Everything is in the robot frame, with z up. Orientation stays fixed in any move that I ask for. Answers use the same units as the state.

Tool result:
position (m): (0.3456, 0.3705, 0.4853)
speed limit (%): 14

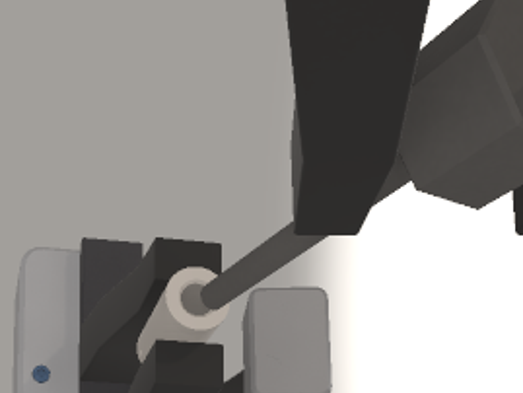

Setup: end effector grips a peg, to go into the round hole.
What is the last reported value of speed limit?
14%
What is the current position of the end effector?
(0.3456, 0.3705, 0.4853)
